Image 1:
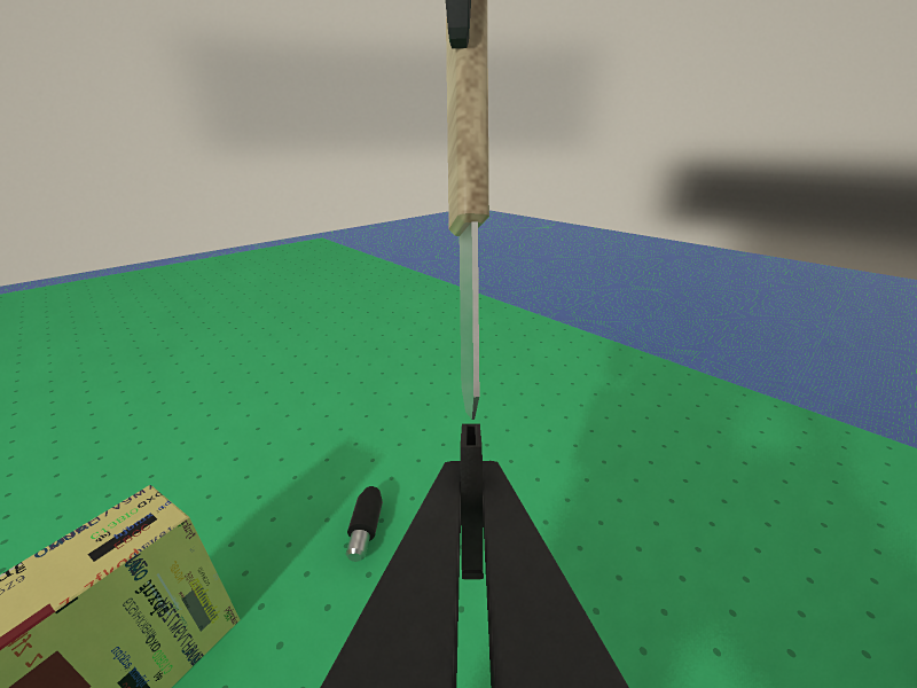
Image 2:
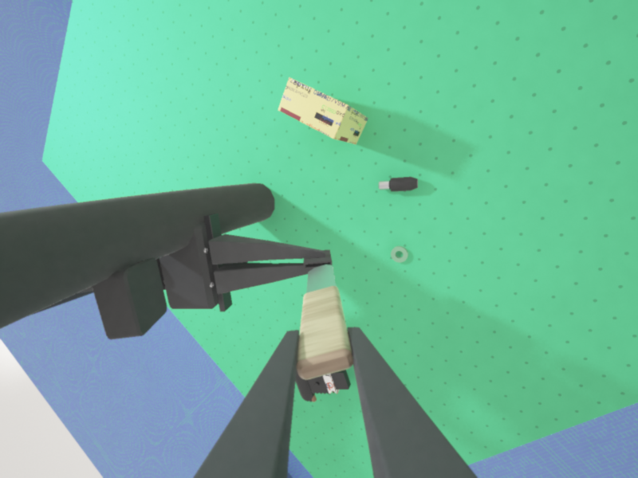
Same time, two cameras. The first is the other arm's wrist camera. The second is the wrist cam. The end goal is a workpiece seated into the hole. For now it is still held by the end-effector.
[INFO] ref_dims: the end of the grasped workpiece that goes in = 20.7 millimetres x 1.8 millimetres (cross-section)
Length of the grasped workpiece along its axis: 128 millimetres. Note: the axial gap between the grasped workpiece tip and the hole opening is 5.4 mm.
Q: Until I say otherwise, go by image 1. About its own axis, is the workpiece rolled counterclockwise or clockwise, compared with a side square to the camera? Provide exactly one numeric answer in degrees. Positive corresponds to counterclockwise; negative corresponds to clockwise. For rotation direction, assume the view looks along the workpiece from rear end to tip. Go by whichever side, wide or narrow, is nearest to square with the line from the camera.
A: 11

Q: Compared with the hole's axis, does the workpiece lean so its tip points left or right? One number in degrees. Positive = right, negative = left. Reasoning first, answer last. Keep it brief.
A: Tip at x=469, y=415
50 mm back along its center line: x=468, y=257
If it were straight, that would be at x=468, y=257
The difference has a component of 0.0 px right
At about 3.2 px/mm, that's 0.0 / 3.2 = 0.0 mm
Its rear end leans asin(0.0 / 50) = 0° that way
Answer: 0

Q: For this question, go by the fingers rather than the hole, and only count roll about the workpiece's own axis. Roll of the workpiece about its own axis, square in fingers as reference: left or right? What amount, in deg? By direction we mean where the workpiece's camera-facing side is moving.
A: 13° right

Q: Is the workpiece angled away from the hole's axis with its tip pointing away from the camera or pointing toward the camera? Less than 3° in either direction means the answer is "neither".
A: neither

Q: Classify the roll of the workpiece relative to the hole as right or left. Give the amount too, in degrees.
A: 11° right

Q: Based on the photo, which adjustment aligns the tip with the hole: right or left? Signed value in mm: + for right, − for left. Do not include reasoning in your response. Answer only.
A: 0.3
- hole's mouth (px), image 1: x=470, y=434
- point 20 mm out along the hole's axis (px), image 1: x=470, y=371
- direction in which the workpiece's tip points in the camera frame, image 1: [0.01, 1.00, 0.06]
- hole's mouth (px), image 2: x=317, y=265
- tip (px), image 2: x=320, y=266
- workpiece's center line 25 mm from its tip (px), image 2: x=320, y=276
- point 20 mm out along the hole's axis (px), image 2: x=318, y=272
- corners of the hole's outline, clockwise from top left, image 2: x=305, y=264, x=330, y=262, x=330, y=265, x=305, y=267
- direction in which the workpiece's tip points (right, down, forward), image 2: [-0.03, -0.21, 0.98]
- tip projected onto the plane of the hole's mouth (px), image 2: x=320, y=264
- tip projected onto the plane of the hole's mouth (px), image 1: x=470, y=432
